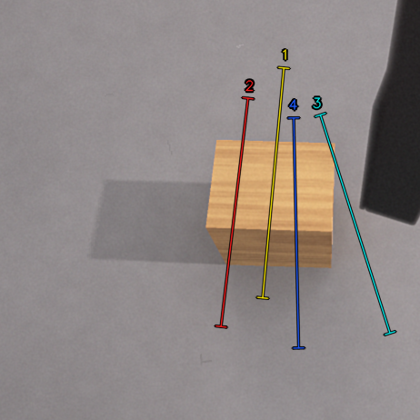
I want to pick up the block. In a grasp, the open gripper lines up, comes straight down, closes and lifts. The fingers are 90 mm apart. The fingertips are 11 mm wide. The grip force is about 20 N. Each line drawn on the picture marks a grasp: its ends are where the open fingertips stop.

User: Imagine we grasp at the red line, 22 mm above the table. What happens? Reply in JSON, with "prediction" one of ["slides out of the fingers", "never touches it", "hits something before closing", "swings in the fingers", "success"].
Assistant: {"prediction": "success"}
